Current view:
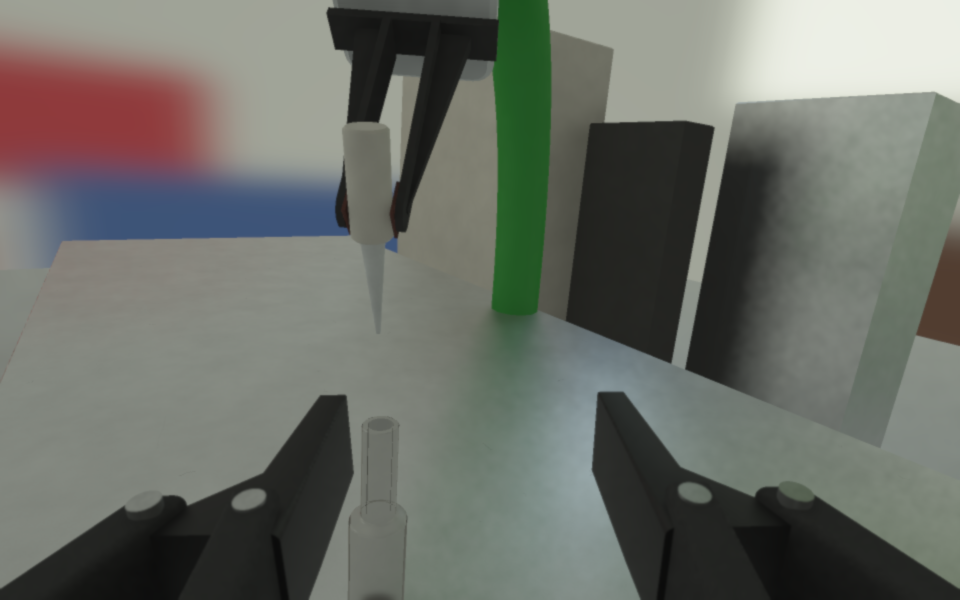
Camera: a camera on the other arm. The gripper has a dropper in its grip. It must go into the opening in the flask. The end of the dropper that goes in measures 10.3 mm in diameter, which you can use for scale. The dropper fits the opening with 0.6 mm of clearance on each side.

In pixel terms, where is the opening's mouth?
(380, 424)

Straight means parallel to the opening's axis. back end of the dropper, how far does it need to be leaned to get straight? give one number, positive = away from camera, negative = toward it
+14°

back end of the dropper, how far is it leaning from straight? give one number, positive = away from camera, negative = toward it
-14°

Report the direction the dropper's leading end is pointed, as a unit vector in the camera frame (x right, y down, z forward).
[-0.05, 0.87, 0.50]

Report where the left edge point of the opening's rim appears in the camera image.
(367, 424)

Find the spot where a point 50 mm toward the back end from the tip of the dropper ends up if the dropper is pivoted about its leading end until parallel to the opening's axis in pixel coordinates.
(380, 219)

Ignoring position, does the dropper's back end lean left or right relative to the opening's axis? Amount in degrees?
left, 4°

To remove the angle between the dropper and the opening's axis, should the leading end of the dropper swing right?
no

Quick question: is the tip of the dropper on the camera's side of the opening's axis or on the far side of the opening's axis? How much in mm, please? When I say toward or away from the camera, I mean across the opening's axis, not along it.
far side, 6.1 mm

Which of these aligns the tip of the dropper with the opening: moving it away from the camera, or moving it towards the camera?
towards

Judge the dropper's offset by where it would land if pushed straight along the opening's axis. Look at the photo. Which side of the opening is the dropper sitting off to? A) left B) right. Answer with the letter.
A

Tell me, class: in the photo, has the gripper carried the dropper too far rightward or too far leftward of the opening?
It has carried it too far leftward.

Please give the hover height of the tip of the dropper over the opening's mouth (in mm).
41.9 mm

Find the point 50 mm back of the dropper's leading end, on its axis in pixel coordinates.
(371, 227)
